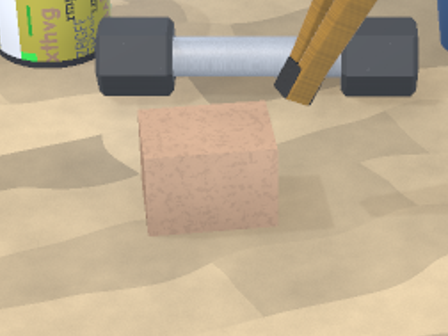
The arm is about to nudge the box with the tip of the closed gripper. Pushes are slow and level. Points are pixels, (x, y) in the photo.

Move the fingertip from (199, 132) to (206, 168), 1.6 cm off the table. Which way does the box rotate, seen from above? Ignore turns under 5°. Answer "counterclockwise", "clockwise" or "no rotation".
no rotation
